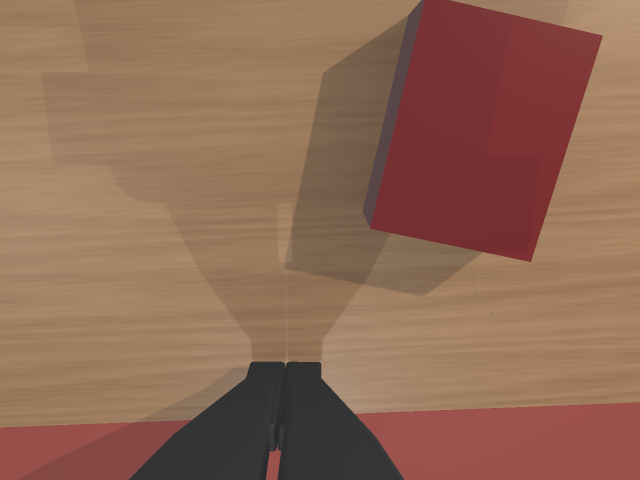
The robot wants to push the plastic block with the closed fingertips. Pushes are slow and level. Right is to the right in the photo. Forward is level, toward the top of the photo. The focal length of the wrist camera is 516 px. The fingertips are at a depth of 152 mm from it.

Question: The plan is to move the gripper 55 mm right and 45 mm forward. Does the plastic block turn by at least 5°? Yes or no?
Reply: Yes
